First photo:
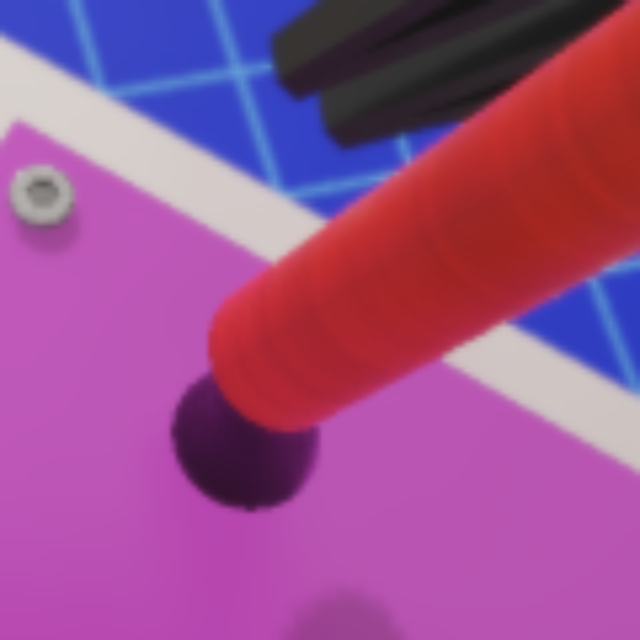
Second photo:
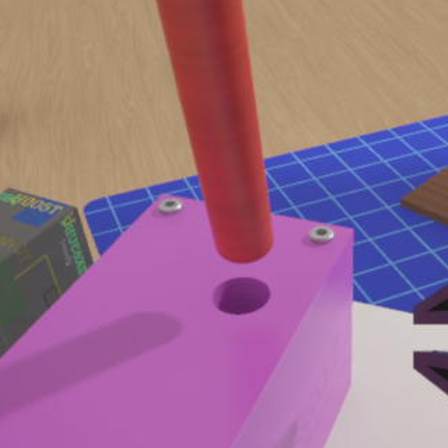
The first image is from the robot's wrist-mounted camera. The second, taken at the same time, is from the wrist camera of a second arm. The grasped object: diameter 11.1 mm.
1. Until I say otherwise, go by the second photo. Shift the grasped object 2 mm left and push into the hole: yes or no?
No. Swing the grasped object's top 3 degrees right and 14 degrees farther from the camera, pivoting on its lower end. Then make that move, and guide it straight in.
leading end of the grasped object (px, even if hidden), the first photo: (272, 359)
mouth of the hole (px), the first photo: (246, 436)
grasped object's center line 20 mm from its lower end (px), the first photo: (415, 269)
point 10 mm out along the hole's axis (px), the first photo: (274, 393)
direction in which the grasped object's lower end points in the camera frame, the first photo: [-0.39, 0.35, 0.85]
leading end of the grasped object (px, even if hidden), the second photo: (245, 244)
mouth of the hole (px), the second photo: (241, 295)
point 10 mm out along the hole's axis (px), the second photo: (235, 254)
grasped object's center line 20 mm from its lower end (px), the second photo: (230, 164)
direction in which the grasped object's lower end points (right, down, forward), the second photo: [0.03, 0.56, 0.83]
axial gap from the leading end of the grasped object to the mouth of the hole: 12 mm
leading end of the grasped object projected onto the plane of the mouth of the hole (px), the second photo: (250, 292)
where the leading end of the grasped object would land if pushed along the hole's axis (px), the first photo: (239, 412)
